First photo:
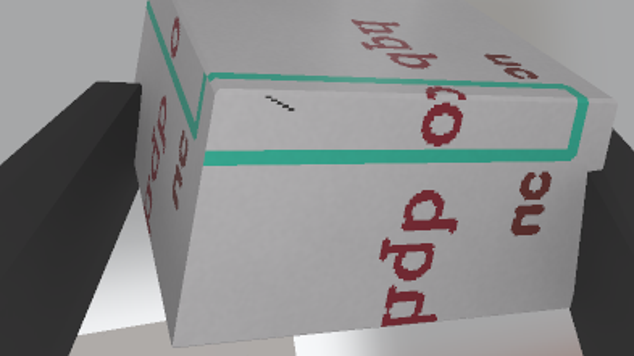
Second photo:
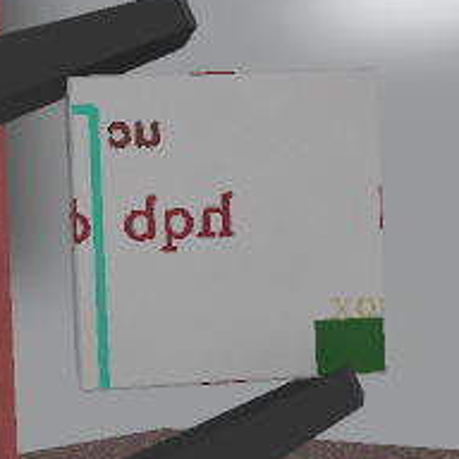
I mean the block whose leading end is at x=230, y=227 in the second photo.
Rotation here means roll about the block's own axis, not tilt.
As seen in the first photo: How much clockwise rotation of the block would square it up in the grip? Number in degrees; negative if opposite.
+21

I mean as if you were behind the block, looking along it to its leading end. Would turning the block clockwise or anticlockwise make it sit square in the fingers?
clockwise

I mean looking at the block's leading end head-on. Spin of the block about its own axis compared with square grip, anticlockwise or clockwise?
clockwise
